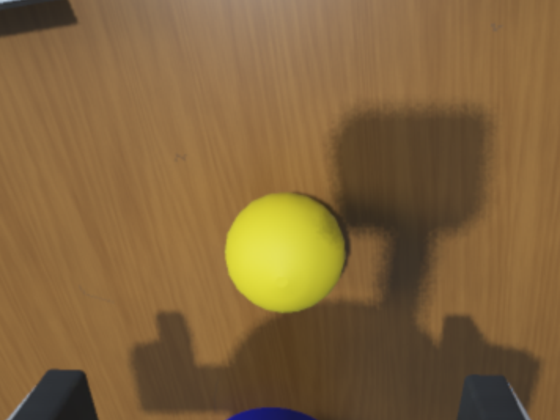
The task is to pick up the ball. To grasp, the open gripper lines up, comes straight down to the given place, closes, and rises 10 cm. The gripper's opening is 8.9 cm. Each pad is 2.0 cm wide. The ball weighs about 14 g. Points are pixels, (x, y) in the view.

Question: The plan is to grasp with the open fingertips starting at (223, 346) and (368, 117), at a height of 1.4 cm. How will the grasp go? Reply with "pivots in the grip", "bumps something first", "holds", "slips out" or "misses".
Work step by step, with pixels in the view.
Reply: Way in: clear.
The fingers overlap it by 2.2 cm from their tips.
Width at the pads: 3.5 cm
Once gripped, the pads press on it head-on.
Weight: about 14 g
Center of mass: (285, 252), 0.1 cm horizontally from the middle of where it's gripped
The pads can hold that.
Answer: holds
